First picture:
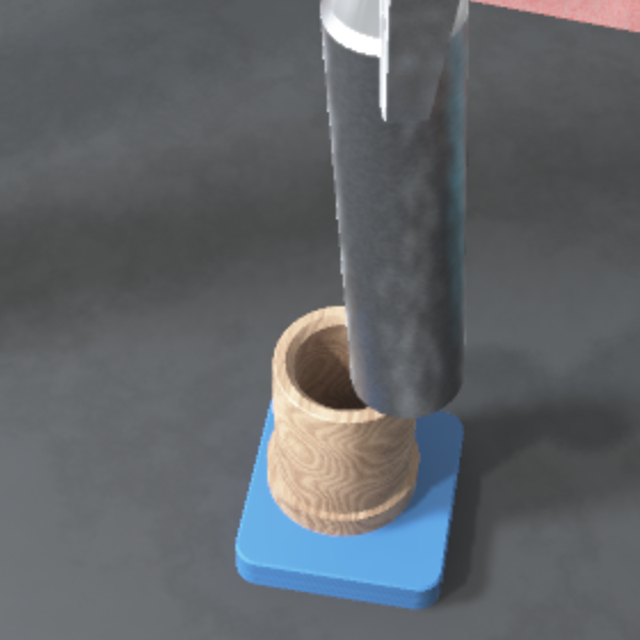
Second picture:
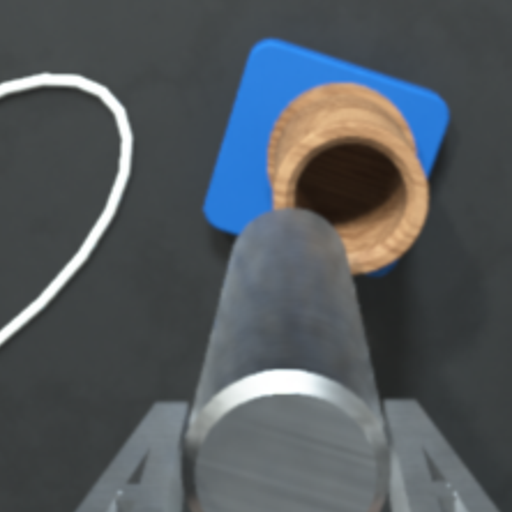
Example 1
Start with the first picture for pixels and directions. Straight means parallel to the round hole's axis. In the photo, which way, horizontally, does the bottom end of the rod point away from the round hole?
Right
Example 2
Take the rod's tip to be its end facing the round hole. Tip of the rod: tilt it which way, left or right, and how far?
4.6° to the left
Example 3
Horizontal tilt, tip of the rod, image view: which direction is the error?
Right
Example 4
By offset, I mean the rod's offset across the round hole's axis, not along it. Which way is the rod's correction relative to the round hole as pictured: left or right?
Left
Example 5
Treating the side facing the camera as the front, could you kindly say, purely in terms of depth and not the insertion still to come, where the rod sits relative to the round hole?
In front of it
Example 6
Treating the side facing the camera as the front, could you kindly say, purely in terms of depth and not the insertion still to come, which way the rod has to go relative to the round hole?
Toward the back
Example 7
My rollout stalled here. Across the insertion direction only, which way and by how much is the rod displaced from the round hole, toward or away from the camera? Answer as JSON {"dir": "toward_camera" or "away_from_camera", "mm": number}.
{"dir": "toward_camera", "mm": 11.9}
